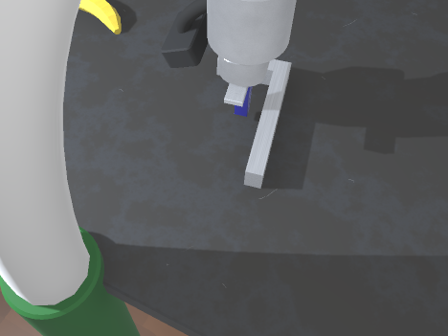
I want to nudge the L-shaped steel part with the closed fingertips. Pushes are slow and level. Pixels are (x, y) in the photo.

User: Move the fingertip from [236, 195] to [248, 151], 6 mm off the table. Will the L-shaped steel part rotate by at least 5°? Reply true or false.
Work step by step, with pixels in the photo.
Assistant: In the photo, it goes mostly up.
The center of mass is at [261, 103].
The push's line passes through the center of mass.
Pushing up, through the center of mass, slides it with almost no turn.
Answer: false
